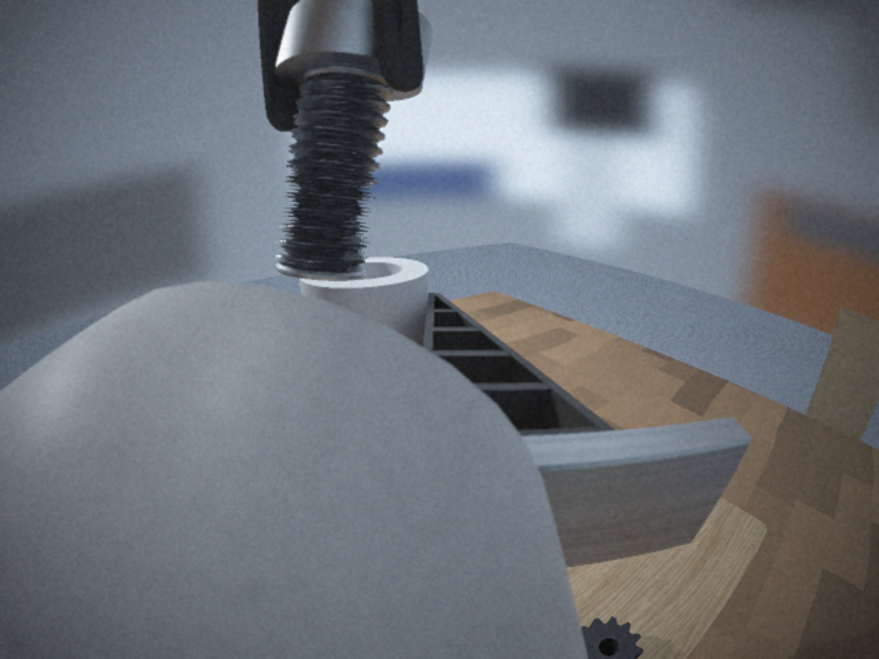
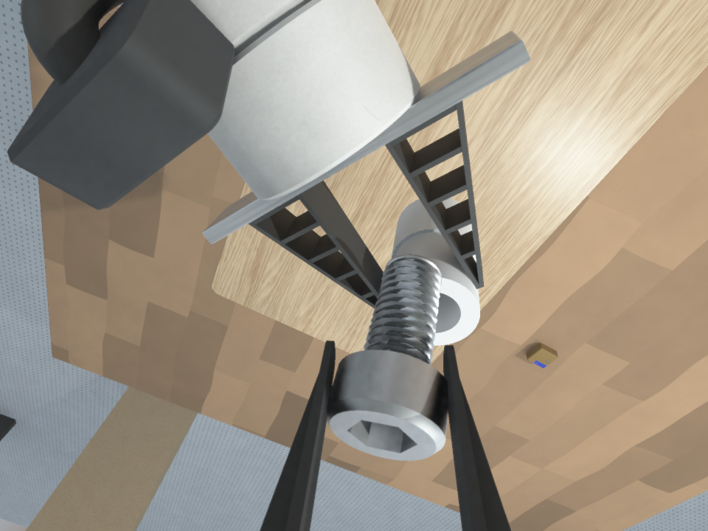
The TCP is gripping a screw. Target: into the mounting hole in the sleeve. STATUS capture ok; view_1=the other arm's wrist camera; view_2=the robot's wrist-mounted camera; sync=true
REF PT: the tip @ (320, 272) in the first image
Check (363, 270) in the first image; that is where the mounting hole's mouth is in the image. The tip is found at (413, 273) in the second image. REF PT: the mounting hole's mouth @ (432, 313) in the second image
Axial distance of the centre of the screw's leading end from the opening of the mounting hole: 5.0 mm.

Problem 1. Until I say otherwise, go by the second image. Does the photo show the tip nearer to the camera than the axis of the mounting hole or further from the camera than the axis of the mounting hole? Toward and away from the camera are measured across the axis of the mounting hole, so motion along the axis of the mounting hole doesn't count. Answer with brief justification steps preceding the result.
The second image: tip at (413, 273), mounting hole at (432, 313)
The first image: tip at (320, 272), mounting hole at (363, 270)
Let g be the gap along the axis, d the offset away from the second image's camera, and s the offset to the right in the second image
s ≈ -7.7 mm
In the second image it looks -13.0 mm out along the axis: 0.67 g + 0.74 d + 0.03 s = -13.0
In the first image it looks 0.1 mm out along the axis: 0.97 g + 0.16 d + 0.15 s = 0.1
Solving: g = 4.9 mm, d = -21.7 mm
Answer: Nearer
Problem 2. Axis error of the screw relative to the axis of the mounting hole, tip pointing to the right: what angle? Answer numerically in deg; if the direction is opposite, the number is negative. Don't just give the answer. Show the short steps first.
Tip at (413, 273)
50 mm back along its center line: (386, 412)
If it were straight, that would be at (401, 395)
The difference has a component of 14.8 px to the left
At about 3.98 px/mm, that's 14.8 / 3.98 = 3.7 mm
Its rear end leans asin(3.7 / 50) = 4° that way, so its tip points to the right
Answer: 4
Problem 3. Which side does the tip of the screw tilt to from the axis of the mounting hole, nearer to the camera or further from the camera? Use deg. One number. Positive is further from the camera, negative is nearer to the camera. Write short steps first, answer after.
Tip at (413, 273)
50 mm back along its center line: (386, 412)
If it were straight, that would be at (401, 395)
The difference has a component of 20.8 px further from the camera
At about 2.45 px/mm, that's 20.8 / 2.45 = 8.5 mm
Its rear end leans asin(8.5 / 50) = 10° that way, so its tip points nearer to the camera
Answer: -10
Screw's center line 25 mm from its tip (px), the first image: (335, 153)
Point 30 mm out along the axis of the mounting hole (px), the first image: (359, 156)
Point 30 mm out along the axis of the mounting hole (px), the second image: (430, 376)
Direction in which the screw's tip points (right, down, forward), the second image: [0.24, -0.70, 0.68]
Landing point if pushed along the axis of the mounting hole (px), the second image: (413, 264)
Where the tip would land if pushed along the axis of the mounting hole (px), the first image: (322, 295)
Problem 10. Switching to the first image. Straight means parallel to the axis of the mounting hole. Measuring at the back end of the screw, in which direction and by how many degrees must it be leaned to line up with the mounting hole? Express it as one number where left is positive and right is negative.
+10°
